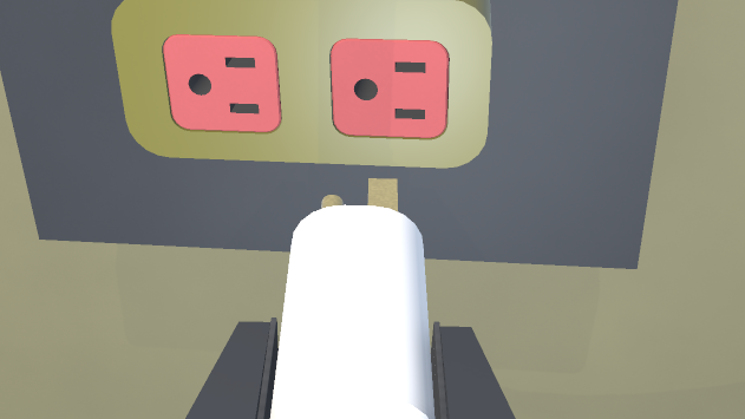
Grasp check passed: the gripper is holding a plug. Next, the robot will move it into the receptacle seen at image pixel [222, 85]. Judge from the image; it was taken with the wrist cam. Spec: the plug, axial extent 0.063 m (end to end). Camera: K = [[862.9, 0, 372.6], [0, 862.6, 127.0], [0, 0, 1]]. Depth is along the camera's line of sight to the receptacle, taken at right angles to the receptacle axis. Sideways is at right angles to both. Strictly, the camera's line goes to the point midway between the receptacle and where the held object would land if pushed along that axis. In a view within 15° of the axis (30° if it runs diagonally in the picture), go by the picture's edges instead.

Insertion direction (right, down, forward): [0.11, -0.46, 0.88]
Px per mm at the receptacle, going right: 4.0
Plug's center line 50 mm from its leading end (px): (353, 381)
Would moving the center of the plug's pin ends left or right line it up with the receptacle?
Left
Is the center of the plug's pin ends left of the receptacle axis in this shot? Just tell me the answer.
No
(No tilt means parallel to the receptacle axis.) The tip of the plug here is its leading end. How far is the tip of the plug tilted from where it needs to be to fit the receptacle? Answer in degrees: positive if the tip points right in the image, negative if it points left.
-8°
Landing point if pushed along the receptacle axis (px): (373, 137)
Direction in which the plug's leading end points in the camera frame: [0.00, -0.56, 0.83]
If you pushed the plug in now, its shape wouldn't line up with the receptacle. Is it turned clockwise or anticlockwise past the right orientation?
It's turned clockwise past it.
